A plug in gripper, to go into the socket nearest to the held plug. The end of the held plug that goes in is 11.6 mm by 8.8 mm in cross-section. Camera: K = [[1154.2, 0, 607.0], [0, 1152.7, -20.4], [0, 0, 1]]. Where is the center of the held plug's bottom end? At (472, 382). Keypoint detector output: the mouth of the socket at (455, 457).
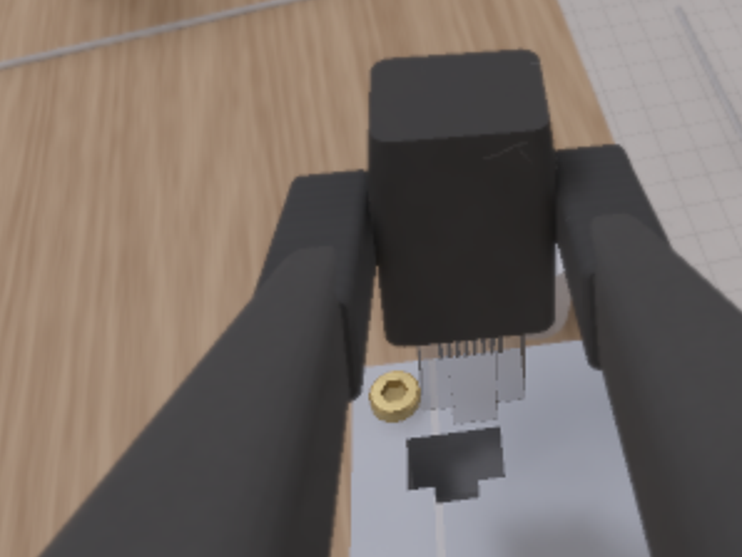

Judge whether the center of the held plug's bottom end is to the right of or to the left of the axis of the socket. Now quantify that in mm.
right, 3.0 mm
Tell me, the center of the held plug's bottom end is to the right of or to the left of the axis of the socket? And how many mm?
right, 3.0 mm
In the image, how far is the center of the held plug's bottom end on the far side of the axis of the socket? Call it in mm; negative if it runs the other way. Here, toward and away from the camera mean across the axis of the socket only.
-1.4
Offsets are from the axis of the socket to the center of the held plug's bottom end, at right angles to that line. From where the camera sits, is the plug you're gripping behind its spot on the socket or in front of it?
In front
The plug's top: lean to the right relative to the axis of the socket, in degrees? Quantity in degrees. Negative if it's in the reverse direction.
2
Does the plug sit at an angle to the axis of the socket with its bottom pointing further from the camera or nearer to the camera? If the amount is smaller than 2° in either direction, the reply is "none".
nearer
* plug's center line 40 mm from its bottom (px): (459, 118)
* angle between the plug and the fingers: 67°
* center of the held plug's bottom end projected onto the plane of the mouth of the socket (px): (480, 464)
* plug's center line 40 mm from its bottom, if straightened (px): (449, 135)
